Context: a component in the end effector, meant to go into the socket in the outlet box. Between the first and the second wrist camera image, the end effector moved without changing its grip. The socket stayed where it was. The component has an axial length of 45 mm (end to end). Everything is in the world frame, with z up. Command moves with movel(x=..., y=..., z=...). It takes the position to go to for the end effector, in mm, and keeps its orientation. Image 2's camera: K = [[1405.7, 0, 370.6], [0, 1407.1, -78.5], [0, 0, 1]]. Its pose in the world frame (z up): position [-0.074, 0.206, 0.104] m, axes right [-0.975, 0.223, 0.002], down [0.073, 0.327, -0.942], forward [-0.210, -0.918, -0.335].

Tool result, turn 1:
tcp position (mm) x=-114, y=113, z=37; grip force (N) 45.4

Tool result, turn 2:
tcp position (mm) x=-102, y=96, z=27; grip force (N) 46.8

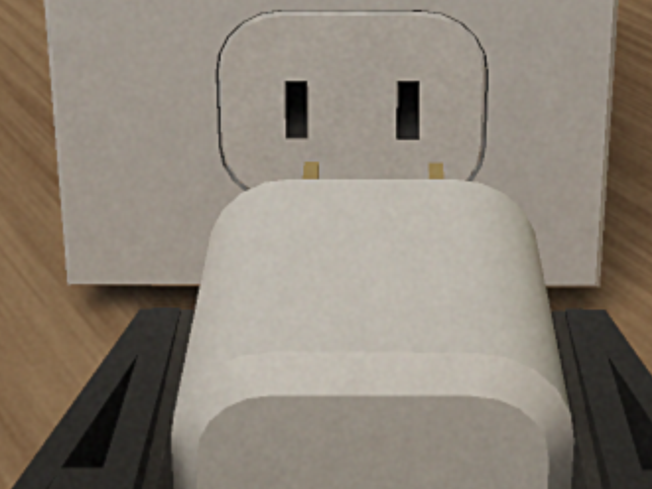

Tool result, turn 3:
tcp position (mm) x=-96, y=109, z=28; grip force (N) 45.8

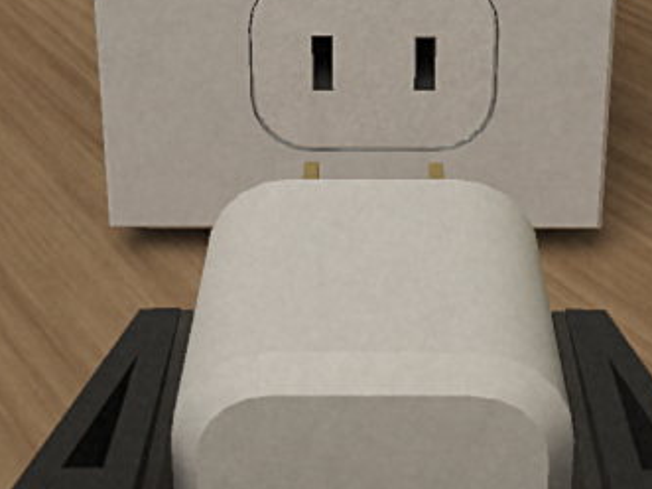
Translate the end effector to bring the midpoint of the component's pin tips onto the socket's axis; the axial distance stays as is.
movel(x=-96, y=109, z=28)

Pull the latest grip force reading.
45.8 N

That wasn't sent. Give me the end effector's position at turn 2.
x=-102, y=96, z=27
